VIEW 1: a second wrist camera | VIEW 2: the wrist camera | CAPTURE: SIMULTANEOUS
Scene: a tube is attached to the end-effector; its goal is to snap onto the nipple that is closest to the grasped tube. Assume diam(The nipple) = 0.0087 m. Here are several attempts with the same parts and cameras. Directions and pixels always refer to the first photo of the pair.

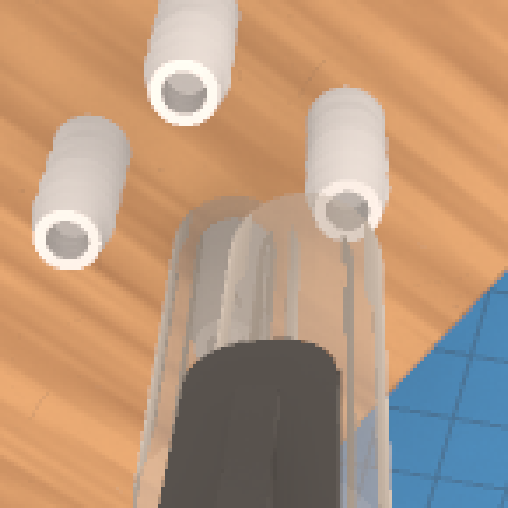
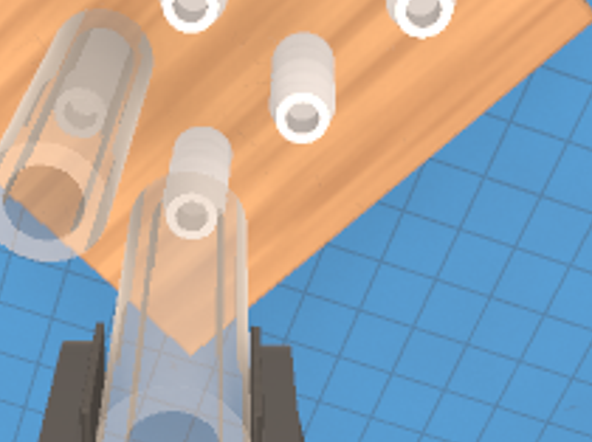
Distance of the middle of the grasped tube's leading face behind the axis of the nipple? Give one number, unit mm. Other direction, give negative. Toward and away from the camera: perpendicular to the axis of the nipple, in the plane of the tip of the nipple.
+0.1
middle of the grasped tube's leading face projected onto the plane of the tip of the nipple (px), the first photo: (307, 211)

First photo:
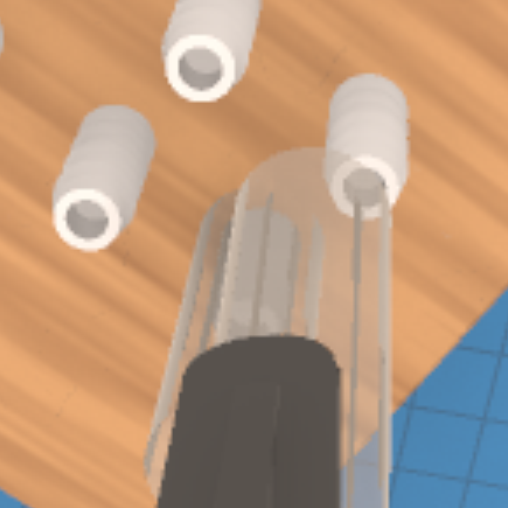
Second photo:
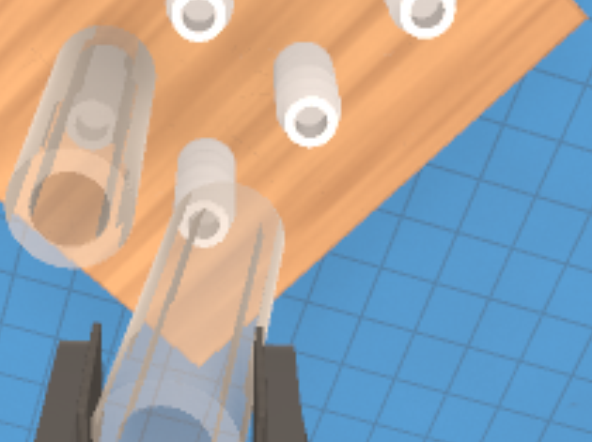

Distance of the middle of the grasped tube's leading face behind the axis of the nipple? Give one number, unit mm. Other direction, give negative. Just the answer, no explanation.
-2.3
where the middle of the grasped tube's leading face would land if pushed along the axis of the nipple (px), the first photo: (318, 163)

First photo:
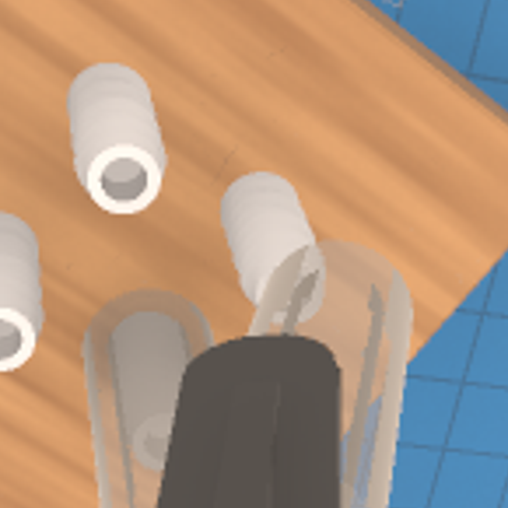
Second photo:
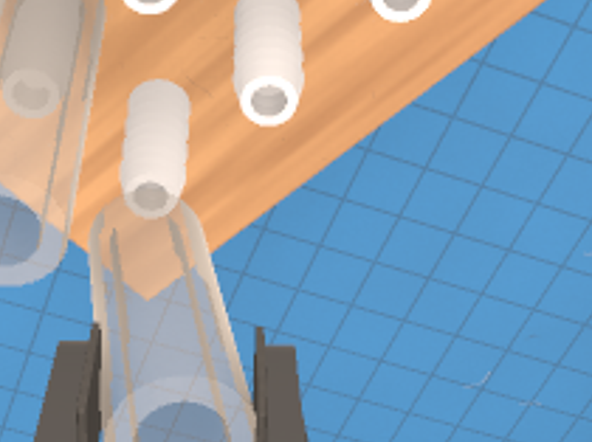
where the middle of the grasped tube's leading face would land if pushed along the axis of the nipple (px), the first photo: (328, 291)
